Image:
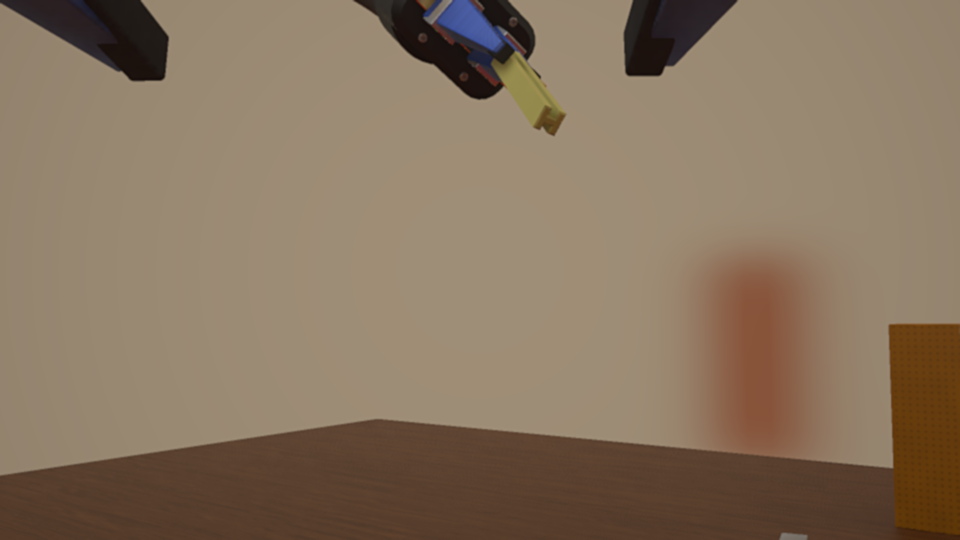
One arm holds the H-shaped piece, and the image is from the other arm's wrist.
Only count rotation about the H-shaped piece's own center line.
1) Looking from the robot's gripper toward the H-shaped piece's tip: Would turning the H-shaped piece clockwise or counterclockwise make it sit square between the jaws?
counterclockwise
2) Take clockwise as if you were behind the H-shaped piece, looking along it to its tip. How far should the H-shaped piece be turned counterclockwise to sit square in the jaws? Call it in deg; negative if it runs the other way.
19
